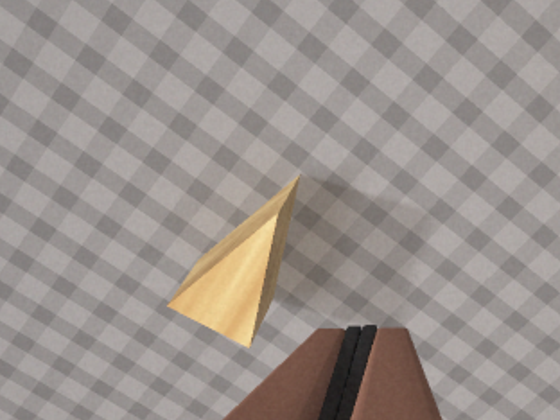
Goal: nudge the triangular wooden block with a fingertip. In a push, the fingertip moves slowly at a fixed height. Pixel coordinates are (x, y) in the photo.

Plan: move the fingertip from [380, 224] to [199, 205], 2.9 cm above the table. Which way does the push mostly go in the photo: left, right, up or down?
left

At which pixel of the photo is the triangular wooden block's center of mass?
[244, 267]

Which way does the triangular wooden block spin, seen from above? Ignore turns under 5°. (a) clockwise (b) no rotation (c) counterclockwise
c
